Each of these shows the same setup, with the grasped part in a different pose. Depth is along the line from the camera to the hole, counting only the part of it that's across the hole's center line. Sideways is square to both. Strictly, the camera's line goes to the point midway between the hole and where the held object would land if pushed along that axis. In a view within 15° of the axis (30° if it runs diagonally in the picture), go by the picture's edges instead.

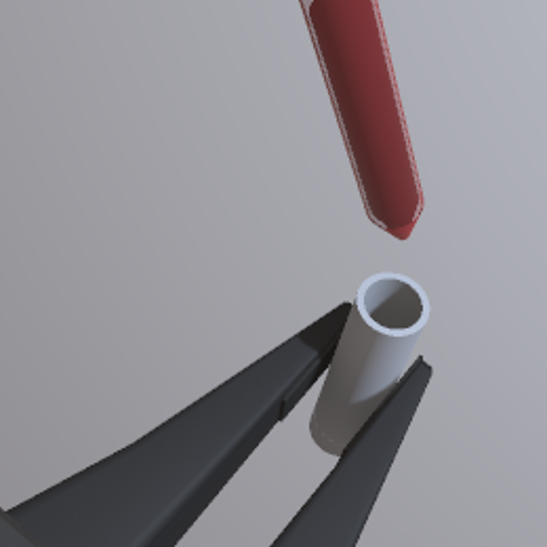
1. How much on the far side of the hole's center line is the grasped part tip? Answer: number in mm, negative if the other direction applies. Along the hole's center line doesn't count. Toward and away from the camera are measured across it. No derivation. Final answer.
6.6

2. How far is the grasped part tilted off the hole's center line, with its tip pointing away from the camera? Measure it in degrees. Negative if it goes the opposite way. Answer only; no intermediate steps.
10

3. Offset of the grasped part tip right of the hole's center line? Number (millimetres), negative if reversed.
-3.0
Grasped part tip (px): [402, 234]
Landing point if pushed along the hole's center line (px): [389, 268]
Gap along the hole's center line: 10.0 mm

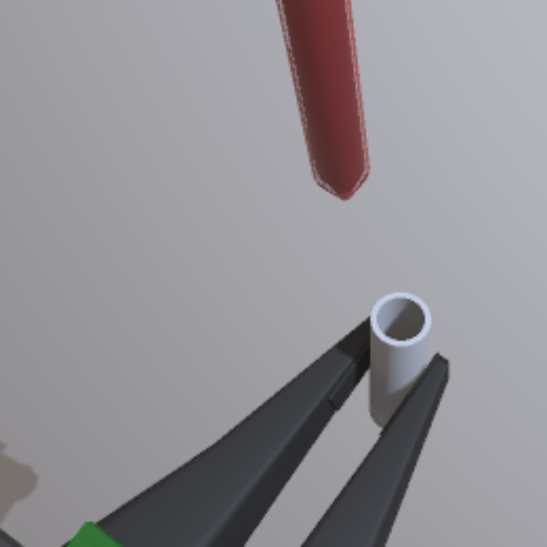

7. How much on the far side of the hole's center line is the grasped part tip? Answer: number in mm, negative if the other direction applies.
-1.4

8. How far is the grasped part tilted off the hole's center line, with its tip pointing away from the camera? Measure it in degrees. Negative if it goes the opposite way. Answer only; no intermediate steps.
4

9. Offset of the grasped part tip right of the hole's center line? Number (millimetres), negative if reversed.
-11.0
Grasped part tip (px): [345, 194]
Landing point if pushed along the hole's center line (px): [348, 323]
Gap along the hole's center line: 48.3 mm

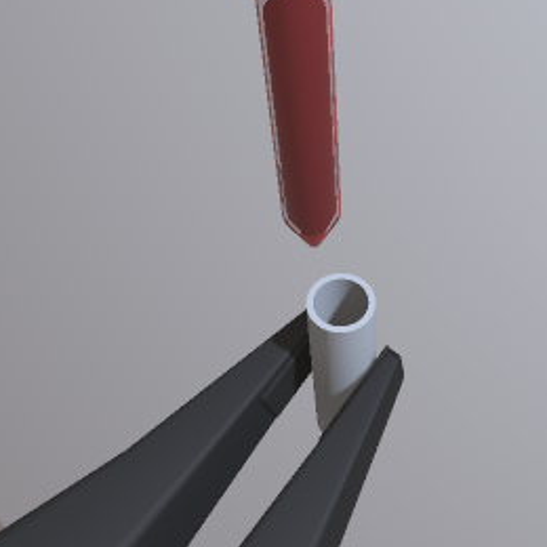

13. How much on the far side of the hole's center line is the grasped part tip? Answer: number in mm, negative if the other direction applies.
-0.7

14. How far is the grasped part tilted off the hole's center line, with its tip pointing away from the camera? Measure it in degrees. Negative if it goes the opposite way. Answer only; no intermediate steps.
0

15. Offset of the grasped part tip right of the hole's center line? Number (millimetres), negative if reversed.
-4.0
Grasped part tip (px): [314, 241]
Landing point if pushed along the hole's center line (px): [318, 306]
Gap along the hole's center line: 20.8 mm

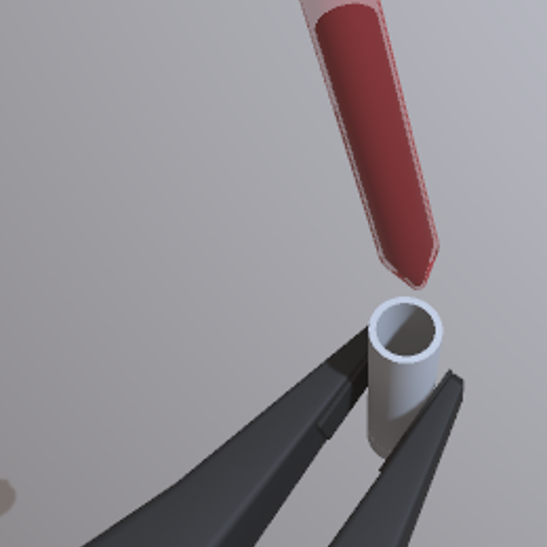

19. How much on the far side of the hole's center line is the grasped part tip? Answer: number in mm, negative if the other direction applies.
0.4

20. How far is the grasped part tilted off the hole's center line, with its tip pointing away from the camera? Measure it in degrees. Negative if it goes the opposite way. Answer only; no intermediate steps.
-10

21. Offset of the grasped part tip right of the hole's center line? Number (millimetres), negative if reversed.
1.5
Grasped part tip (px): [418, 284]
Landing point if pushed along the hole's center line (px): [414, 328]
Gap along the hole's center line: 15.2 mm

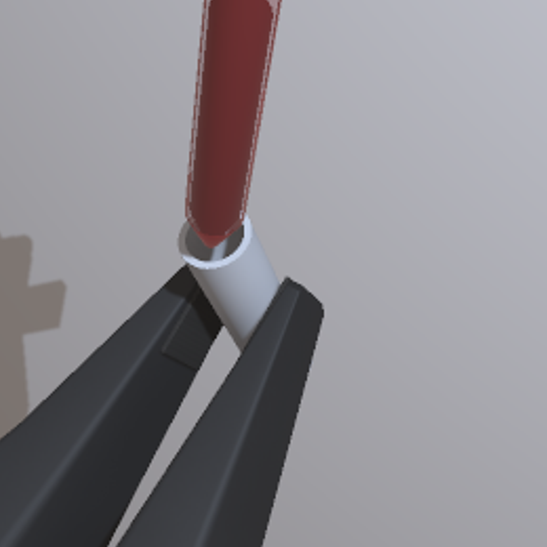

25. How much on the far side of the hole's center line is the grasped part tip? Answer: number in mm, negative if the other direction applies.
-2.1

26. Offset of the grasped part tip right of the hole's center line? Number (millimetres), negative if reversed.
-1.0
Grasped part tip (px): [211, 242]
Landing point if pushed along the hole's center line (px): [214, 247]
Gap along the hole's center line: 1.8 mm

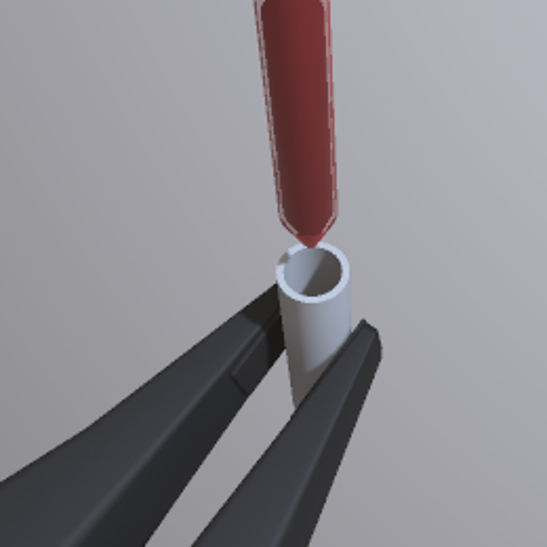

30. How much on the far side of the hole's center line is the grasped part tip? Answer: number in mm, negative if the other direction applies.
0.0

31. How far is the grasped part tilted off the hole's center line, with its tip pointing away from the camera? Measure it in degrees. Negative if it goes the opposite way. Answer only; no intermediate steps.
0

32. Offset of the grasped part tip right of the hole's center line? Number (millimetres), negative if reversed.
0.0
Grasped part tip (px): [310, 242]
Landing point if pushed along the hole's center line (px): [312, 271]
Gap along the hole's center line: 8.8 mm

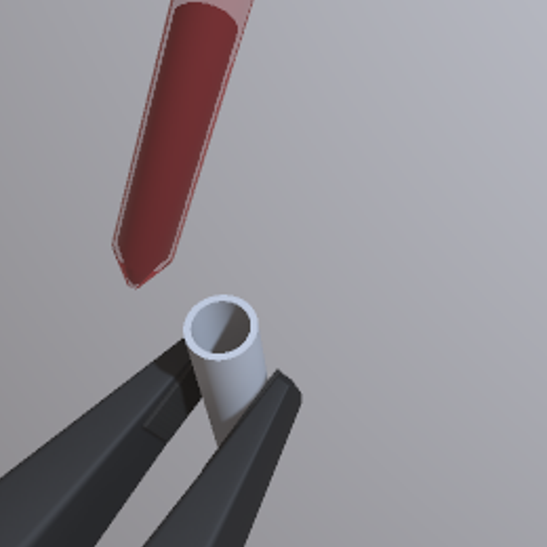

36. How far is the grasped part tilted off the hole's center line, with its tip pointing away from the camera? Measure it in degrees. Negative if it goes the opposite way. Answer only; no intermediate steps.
-3

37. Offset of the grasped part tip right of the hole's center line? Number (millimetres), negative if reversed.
-11.3
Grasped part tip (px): [134, 282]
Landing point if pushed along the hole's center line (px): [152, 335]
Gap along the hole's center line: 17.2 mm

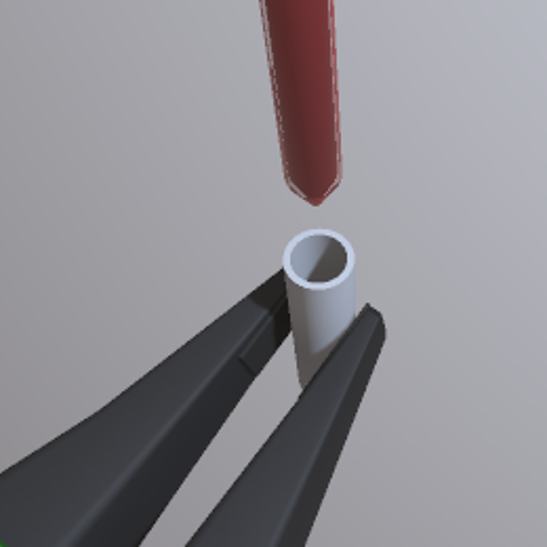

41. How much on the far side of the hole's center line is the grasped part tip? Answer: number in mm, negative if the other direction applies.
4.0

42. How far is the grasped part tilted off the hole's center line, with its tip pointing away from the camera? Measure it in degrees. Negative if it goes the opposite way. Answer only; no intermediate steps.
4
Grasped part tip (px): [315, 200]
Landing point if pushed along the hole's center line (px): [318, 239]
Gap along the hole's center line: 12.4 mm
